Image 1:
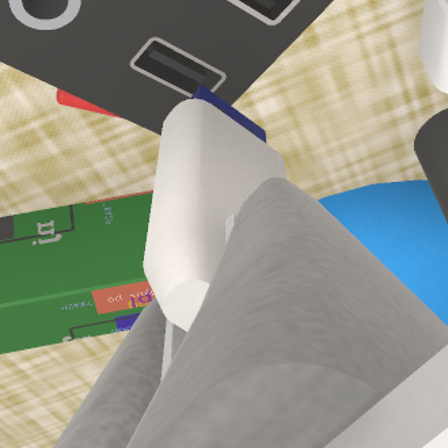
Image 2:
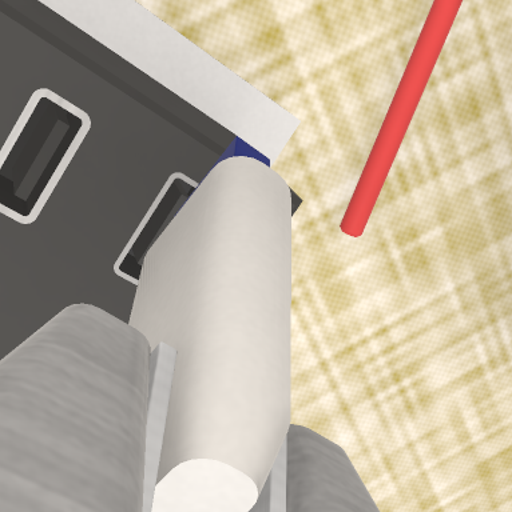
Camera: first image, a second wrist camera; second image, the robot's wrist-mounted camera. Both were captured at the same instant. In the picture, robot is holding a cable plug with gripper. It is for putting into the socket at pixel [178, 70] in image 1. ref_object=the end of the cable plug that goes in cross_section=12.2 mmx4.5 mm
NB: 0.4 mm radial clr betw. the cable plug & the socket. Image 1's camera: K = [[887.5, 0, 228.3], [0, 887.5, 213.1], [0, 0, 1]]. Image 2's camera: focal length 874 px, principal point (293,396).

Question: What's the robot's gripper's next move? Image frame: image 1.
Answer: Swing the cable plug's back end 7° right and 19° away from the camera, pivoting on its tip. Move the cable plug 5 mm left and 7 mm towards the camera. Then slide it straight in.
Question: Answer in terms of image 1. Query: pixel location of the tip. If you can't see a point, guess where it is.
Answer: (224,118)
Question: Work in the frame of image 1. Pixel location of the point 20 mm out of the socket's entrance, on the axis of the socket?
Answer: (201,167)
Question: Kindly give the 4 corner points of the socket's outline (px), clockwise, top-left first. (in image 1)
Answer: (154,39), (223,76), (201,99), (132,64)
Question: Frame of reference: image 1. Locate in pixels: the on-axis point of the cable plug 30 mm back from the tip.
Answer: (223,227)
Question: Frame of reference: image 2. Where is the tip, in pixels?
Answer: (221,187)
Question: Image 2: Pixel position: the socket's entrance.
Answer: (165,234)
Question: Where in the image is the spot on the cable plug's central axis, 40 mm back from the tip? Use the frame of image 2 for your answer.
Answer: (188,440)
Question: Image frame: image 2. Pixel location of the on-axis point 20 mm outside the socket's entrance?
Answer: (199,301)
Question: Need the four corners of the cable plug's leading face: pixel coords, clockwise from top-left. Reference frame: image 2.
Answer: (237,134), (270,158), (206,236), (173,215)
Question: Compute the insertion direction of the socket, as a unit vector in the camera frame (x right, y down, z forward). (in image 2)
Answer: [-0.29, -0.48, 0.83]
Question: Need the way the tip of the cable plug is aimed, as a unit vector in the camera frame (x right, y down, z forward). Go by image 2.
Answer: [0.00, -0.66, 0.75]
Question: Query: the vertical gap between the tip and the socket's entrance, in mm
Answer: 5 mm
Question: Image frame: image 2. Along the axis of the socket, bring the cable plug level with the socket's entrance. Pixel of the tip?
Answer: (212,176)
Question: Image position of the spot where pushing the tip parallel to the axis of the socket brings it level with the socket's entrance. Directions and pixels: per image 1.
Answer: (219,97)
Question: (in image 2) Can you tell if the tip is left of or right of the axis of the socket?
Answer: right
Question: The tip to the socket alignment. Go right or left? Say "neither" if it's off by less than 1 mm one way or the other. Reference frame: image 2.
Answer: left
